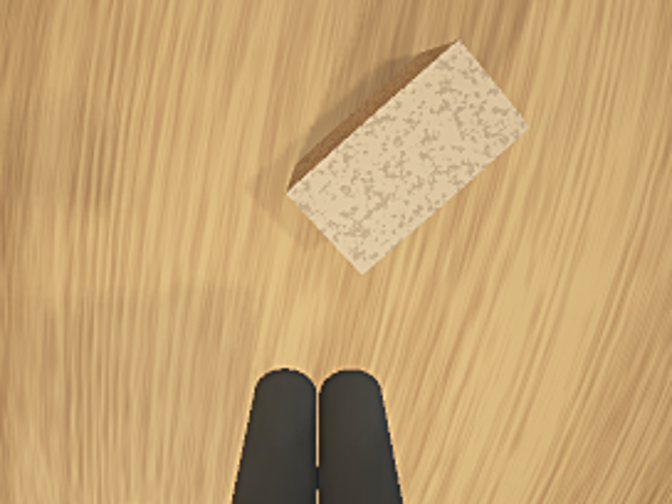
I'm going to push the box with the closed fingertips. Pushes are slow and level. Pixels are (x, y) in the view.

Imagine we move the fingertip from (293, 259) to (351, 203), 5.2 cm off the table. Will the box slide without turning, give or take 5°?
Yes
